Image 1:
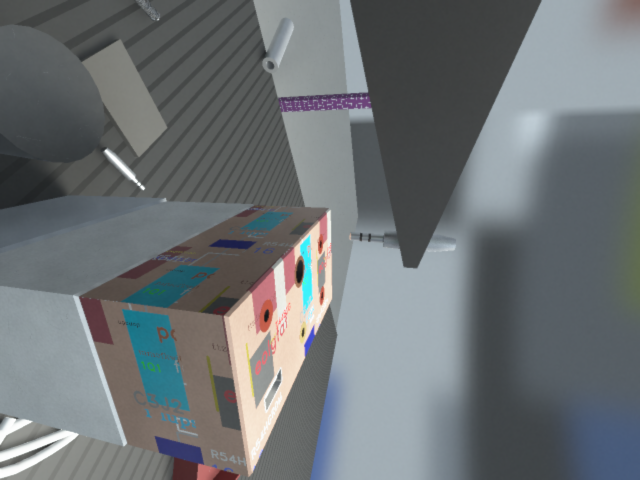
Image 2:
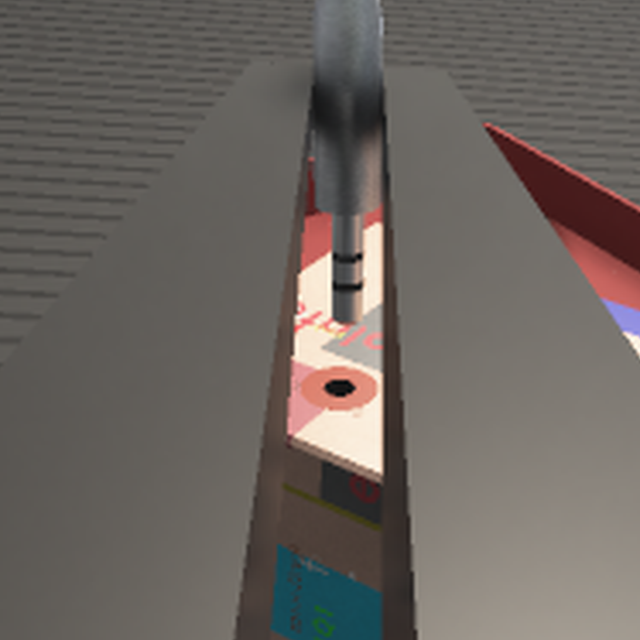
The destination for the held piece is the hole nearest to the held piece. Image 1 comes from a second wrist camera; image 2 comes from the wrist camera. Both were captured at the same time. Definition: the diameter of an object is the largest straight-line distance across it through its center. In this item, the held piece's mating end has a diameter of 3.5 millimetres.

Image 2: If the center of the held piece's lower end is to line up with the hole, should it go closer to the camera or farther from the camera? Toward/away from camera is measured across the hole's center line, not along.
Farther
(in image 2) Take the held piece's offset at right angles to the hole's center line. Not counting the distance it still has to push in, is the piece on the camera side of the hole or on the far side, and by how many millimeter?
On the camera side, 8 mm.
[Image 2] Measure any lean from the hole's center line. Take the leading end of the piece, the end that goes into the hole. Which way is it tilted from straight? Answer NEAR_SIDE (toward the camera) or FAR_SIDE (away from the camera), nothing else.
NEAR_SIDE
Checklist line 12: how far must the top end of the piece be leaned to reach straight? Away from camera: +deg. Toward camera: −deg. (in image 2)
-5°
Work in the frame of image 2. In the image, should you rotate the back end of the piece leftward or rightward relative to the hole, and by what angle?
Rightward, 2°
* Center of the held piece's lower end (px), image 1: (349, 236)
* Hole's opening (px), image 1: (320, 244)
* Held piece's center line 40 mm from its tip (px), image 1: (450, 244)
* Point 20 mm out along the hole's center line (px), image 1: (365, 246)
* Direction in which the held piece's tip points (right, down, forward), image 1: [-0.98, -0.09, 0.16]
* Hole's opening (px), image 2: (339, 388)
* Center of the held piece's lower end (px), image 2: (347, 321)
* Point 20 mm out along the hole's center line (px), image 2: (345, 239)
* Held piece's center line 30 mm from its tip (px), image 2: (347, 59)
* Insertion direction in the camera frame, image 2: [-0.08, 0.92, 0.38]
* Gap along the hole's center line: 14 mm
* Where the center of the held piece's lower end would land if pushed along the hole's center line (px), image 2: (342, 426)
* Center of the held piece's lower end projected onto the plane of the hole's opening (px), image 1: (317, 234)
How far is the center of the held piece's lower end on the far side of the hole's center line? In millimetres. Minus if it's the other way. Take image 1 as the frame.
-7
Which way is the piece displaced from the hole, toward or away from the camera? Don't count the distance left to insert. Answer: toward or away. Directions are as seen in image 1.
toward
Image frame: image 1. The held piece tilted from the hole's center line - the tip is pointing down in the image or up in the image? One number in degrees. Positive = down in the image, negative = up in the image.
-1
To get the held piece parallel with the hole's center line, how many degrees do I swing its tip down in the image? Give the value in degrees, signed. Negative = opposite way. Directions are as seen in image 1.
+1
